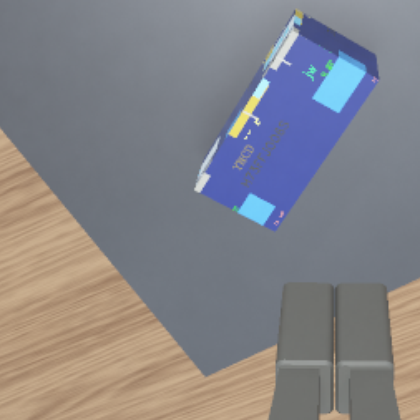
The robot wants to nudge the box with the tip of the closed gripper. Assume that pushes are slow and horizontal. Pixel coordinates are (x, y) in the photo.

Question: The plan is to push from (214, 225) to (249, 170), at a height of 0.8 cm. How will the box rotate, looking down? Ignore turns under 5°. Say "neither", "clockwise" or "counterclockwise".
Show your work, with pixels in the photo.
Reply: In the photo, it goes mostly up.
The center of mass is at (285, 121). Projected to the push's height, it's at (286, 116).
The push's line passes through the center of mass.
Pushing up, through the center of mass, slides it with almost no turn.
Answer: neither
